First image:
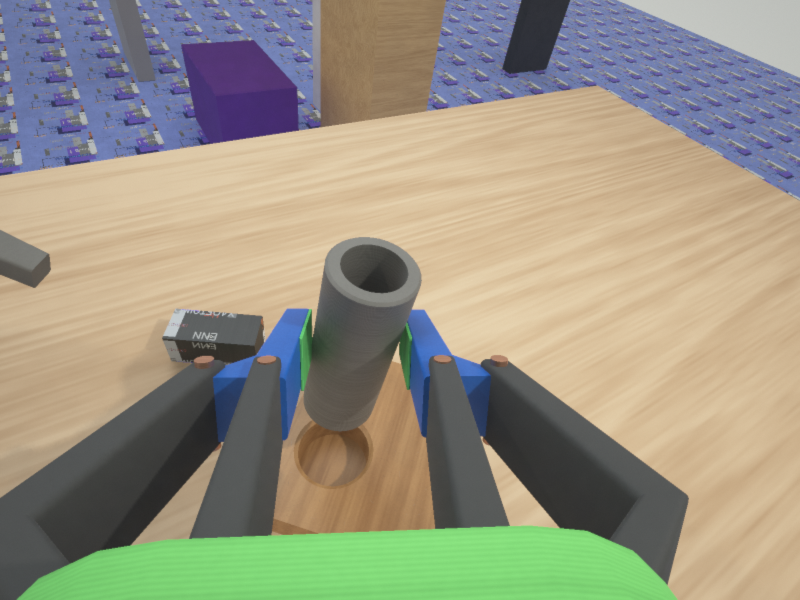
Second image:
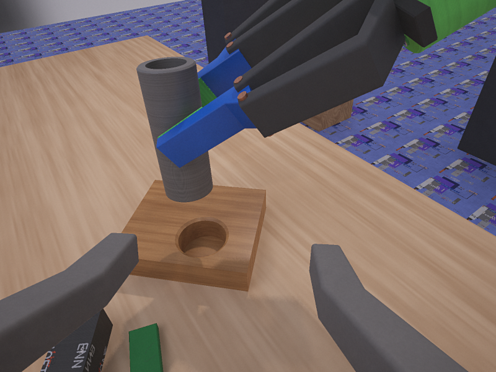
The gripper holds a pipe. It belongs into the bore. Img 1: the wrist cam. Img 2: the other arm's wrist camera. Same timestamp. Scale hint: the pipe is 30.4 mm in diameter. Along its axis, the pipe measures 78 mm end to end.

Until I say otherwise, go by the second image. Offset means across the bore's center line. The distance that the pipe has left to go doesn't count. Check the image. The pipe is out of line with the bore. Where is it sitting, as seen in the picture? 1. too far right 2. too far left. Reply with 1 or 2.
2

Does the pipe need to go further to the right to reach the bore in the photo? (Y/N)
Y

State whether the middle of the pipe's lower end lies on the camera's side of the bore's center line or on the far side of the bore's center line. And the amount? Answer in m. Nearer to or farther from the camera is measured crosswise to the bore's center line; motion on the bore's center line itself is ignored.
far side, 0.001 m

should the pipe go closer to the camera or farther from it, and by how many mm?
closer to the camera, 1 mm

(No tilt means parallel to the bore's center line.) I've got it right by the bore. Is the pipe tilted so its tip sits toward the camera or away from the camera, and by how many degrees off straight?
Tip toward the camera, 6°

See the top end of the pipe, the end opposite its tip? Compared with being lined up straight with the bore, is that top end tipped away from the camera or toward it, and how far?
Away from the camera, 6 degrees.

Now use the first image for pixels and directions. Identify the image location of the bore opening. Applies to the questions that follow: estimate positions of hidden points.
[334, 449]

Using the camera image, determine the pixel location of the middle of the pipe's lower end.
[339, 398]

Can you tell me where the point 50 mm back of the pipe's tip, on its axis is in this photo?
[359, 324]

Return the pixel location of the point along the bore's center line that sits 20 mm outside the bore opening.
[335, 430]

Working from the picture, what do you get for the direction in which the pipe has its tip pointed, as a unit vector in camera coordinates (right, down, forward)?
[-0.23, 0.67, 0.71]

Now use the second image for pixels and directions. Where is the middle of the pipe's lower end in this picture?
[189, 188]

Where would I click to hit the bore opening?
[202, 236]

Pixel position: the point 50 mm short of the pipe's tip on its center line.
[175, 114]

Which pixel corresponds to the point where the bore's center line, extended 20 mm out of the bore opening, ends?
[198, 216]

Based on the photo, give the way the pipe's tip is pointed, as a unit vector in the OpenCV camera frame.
[0.05, 0.83, 0.55]

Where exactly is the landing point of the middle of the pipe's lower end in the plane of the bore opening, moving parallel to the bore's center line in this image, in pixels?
[198, 235]

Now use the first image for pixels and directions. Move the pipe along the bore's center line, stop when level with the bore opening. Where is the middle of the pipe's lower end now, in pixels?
[336, 444]
